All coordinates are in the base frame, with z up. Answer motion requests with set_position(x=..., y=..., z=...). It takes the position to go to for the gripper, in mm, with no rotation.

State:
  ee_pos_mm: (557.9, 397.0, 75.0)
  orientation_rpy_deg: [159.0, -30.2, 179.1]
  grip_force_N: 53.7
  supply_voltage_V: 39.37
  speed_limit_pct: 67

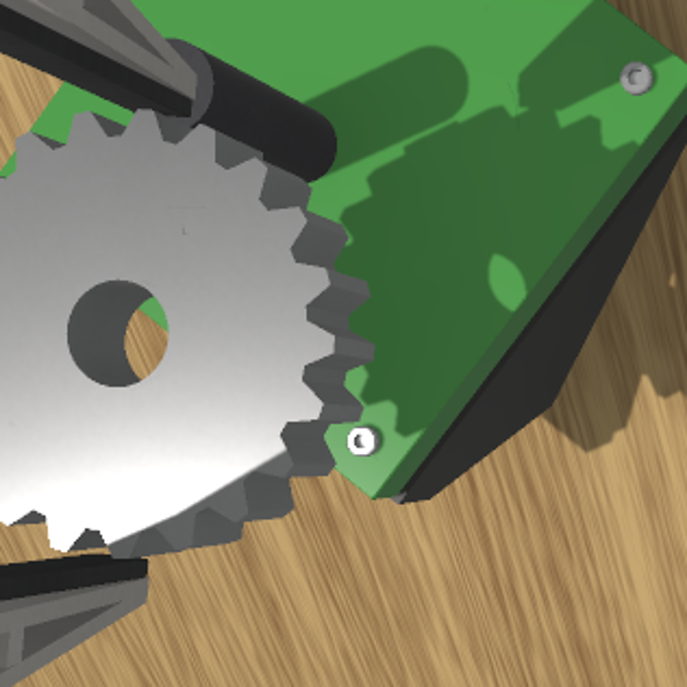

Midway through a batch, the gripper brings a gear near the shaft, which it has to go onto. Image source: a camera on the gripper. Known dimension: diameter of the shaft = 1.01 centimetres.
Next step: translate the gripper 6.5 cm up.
set_position(x=557.9, y=397.0, z=140.0)
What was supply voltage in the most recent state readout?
39.37 V
